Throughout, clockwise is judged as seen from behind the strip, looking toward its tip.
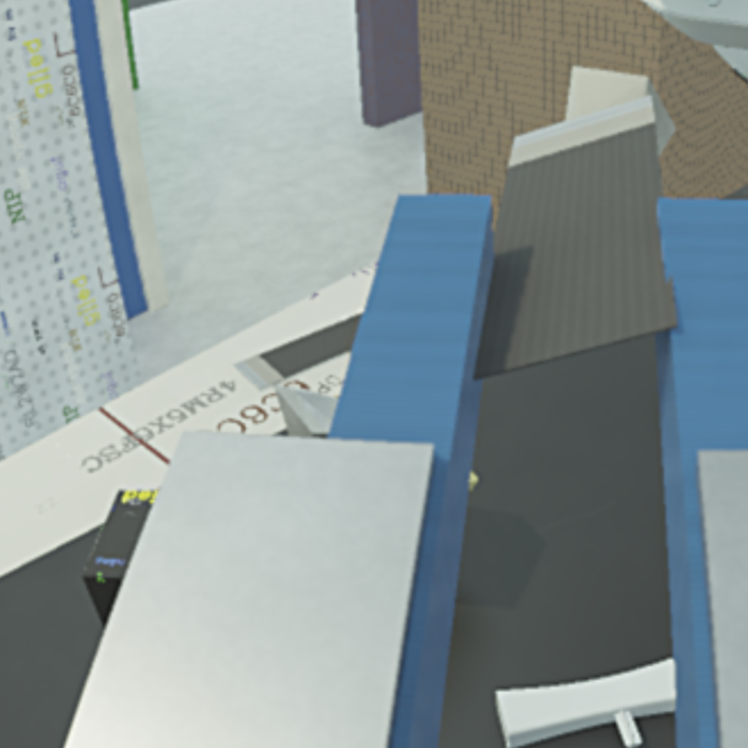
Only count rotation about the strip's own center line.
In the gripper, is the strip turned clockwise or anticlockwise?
anticlockwise
